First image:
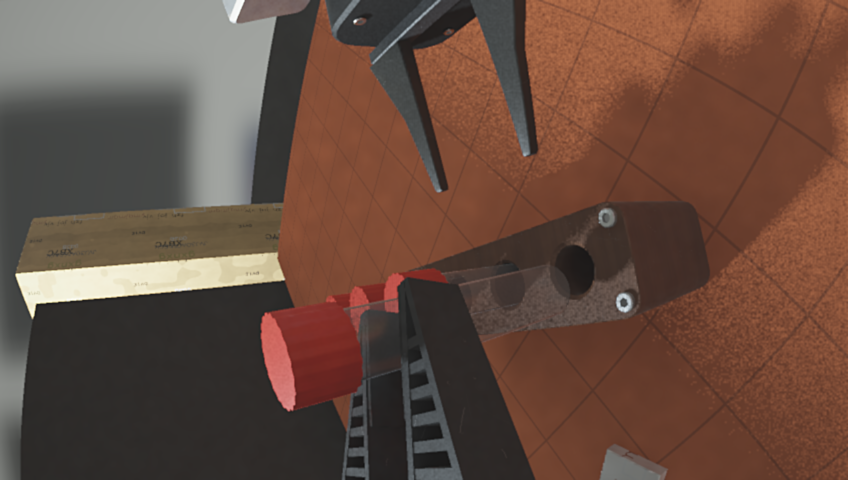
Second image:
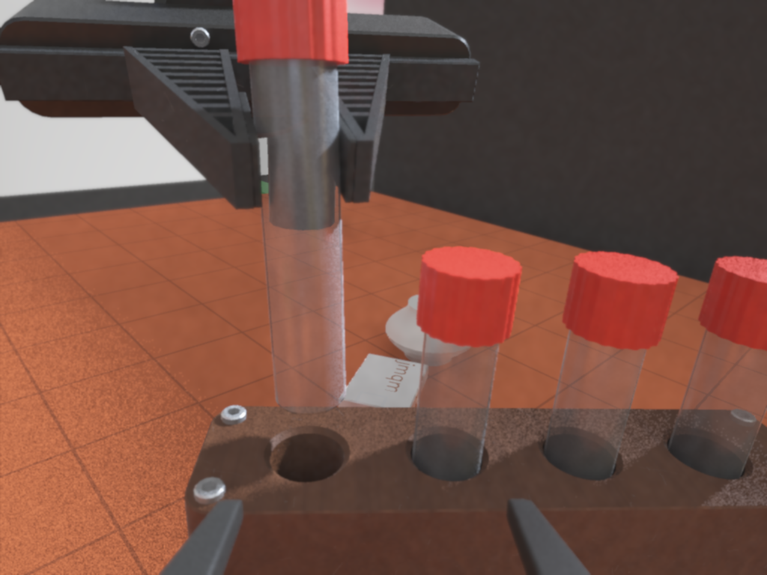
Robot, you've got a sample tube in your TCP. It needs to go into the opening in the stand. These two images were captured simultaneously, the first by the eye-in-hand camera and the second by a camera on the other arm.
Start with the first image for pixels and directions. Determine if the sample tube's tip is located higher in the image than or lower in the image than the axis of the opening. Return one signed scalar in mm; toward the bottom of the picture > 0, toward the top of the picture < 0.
+4.9

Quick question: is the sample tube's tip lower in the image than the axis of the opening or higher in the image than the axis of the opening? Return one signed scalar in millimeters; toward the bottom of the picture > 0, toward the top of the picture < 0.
+4.9

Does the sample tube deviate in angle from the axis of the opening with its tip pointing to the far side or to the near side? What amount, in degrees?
far side, 3°

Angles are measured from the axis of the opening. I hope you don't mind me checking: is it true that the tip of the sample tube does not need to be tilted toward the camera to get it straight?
No

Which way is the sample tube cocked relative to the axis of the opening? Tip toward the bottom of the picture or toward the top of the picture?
up
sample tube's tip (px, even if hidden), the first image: (550, 289)
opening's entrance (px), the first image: (571, 270)
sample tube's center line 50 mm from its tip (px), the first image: (427, 325)
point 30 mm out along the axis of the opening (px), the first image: (509, 282)
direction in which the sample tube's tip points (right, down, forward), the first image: [0.80, -0.10, 0.59]
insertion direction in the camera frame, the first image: [0.84, -0.07, 0.54]
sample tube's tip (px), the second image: (311, 397)
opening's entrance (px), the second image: (307, 451)
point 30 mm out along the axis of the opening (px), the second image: (308, 340)
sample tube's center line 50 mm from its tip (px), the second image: (300, 187)
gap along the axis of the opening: 12.0 mm
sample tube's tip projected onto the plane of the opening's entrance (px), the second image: (310, 438)
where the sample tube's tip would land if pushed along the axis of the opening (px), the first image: (573, 284)
